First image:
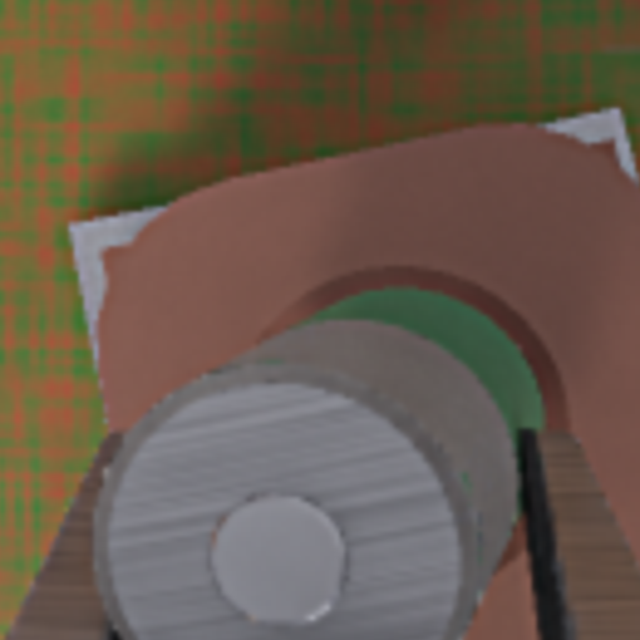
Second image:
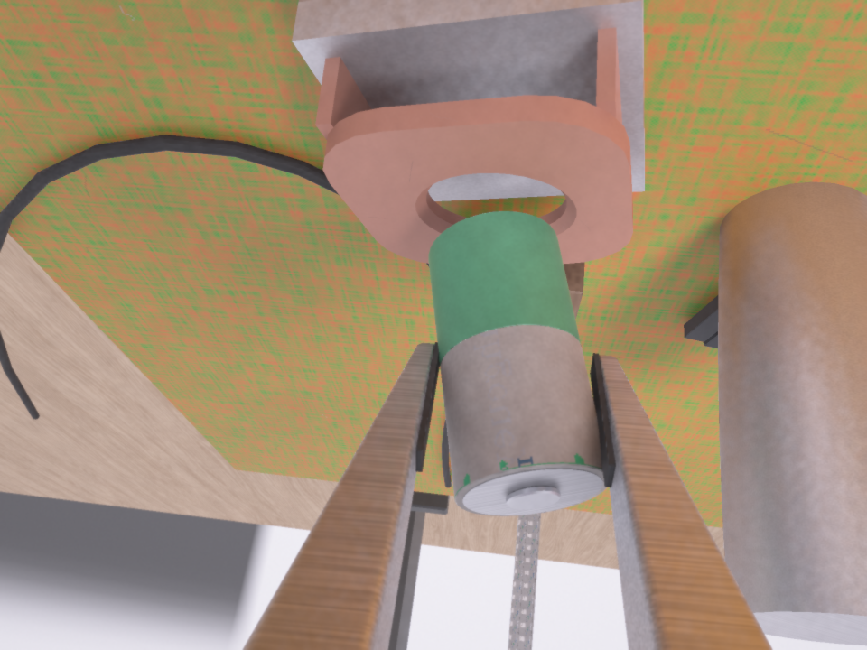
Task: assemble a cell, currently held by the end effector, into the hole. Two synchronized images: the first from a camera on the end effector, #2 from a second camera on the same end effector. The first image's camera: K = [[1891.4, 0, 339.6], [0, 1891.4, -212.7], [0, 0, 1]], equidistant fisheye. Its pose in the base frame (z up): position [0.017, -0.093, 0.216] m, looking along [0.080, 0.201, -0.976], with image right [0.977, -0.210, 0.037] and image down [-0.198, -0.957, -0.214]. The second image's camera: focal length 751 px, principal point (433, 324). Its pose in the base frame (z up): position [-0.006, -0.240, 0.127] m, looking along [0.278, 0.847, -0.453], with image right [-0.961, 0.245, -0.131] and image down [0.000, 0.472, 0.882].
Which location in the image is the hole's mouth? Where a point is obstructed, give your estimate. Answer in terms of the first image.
(399, 433)
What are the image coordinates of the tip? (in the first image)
(401, 428)
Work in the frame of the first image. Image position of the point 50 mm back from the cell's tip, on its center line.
(280, 557)
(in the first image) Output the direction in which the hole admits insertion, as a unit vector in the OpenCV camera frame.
[0.00, 0.38, 0.92]
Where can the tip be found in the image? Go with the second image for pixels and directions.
(492, 251)
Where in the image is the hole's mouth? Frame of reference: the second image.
(495, 212)
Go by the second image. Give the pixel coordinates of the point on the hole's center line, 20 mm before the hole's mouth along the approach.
(488, 305)
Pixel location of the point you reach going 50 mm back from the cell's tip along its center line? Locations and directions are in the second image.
(532, 494)
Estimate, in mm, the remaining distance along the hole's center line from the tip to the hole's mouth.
8.5 mm
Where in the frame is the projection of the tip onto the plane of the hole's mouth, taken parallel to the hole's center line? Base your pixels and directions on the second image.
(495, 213)
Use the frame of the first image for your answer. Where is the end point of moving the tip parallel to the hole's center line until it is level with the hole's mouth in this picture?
(399, 432)
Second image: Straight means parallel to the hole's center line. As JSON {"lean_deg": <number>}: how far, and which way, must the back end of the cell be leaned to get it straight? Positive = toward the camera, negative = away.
{"lean_deg": -13}
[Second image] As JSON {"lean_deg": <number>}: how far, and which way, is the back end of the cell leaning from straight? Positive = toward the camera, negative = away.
{"lean_deg": 13}
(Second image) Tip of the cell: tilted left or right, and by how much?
Left by 11°
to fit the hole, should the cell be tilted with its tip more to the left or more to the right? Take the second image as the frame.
right
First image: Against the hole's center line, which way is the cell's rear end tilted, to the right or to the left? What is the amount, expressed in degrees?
Left, 11°
